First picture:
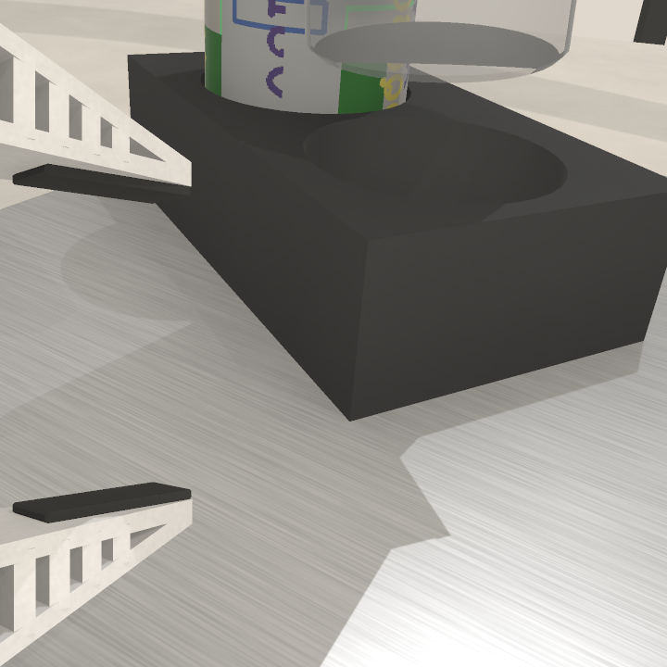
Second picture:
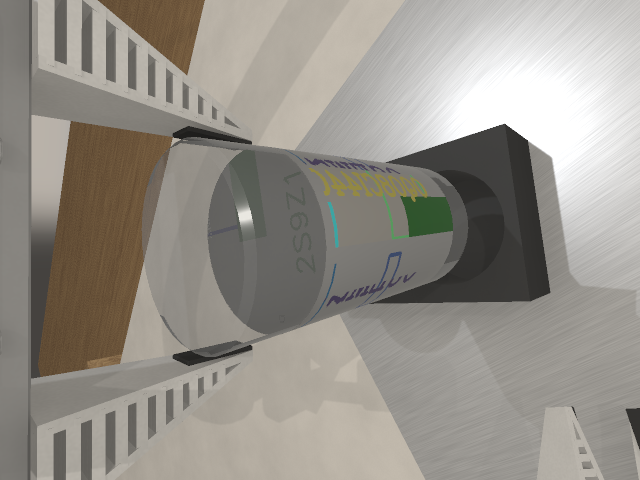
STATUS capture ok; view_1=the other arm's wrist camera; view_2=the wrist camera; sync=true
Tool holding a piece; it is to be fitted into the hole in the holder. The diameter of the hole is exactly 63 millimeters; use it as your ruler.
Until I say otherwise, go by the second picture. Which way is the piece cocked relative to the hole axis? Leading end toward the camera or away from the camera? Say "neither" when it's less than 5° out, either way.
neither
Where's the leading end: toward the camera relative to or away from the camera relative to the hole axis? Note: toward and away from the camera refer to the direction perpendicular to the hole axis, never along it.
Away
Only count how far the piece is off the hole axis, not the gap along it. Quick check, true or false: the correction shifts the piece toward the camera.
True
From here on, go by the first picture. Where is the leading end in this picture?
[435, 48]
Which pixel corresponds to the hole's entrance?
[434, 154]
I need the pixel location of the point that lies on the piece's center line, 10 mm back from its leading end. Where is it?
[437, 2]
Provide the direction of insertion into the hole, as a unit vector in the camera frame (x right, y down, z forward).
[-0.07, 0.86, 0.51]
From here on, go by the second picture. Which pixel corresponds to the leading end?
[411, 226]
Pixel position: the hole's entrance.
[443, 227]
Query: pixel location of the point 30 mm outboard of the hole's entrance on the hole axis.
[416, 225]
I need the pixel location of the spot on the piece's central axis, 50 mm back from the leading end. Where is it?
[351, 232]
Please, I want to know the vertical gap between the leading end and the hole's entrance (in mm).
23 mm
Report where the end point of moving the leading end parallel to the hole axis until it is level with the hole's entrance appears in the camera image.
[431, 227]
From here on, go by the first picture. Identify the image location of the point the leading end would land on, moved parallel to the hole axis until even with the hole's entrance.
[422, 145]
